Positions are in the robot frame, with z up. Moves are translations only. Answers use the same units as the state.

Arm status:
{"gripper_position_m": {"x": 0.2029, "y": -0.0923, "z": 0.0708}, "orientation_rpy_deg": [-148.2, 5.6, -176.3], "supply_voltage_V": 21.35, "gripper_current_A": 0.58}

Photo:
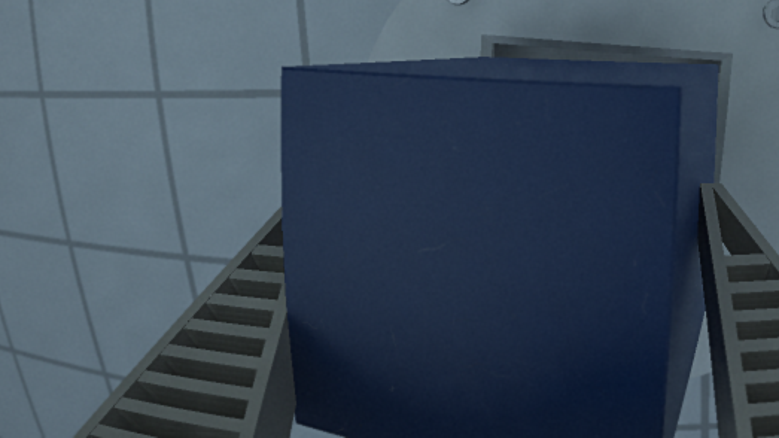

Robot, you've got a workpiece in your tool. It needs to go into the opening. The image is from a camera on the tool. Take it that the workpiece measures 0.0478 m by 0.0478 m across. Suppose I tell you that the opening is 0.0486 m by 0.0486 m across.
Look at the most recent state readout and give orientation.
[-148.2, 5.6, -176.3]

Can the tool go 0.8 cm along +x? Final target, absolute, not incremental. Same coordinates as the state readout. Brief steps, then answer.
Now at {"x": 0.2029, "y": -0.0923, "z": 0.0708}
Move by {"x": 0.0080, "y": 0.0000, "z": 0.0000}
x: 0.2029 + 0.0080 = 0.2109
y: -0.0923 + 0.0000 = -0.0923
z: 0.0708 + 0.0000 = 0.0708
So: {"x": 0.2109, "y": -0.0923, "z": 0.0708}
